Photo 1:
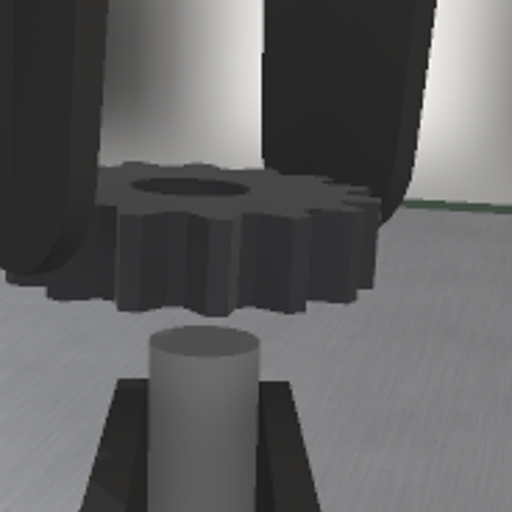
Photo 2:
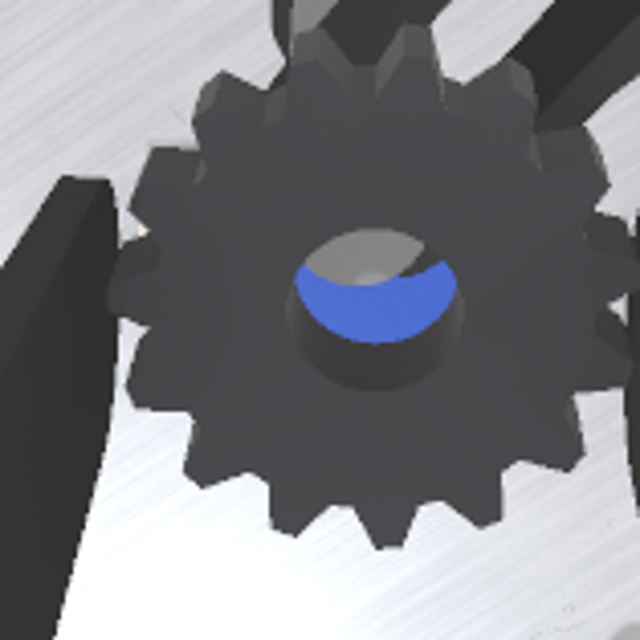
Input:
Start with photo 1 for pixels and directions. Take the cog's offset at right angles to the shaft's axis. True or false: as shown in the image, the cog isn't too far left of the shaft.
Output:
False
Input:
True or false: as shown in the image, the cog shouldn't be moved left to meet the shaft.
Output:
True
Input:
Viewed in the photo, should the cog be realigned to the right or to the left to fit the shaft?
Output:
Right
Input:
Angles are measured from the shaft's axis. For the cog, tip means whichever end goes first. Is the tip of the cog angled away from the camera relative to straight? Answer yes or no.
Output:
no
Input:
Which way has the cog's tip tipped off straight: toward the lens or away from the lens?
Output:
Toward the lens, by 2°.
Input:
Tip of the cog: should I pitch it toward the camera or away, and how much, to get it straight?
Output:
Away, 2°
